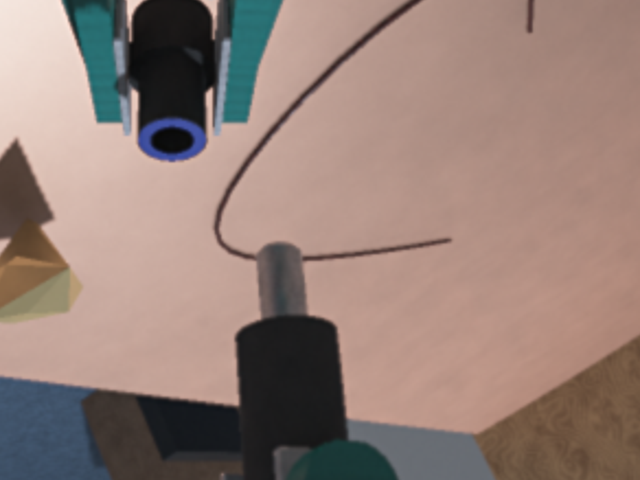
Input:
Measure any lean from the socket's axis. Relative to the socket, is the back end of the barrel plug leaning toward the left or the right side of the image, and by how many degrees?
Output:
Toward the right side, 2 degrees
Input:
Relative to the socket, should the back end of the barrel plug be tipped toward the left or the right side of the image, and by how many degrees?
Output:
Toward the left side, 2 degrees
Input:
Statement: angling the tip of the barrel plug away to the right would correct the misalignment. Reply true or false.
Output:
true
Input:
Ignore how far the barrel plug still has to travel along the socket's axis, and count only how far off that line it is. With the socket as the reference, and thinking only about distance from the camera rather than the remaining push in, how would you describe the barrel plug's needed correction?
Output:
Further from the camera
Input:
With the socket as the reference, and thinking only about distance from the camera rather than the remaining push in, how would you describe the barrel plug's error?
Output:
Closer to the camera than the target
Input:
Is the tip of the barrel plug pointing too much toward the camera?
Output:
Yes
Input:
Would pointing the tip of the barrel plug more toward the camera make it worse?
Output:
Yes
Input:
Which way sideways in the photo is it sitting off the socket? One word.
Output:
right
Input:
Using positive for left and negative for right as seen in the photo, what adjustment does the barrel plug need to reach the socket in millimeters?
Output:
+12.8 mm
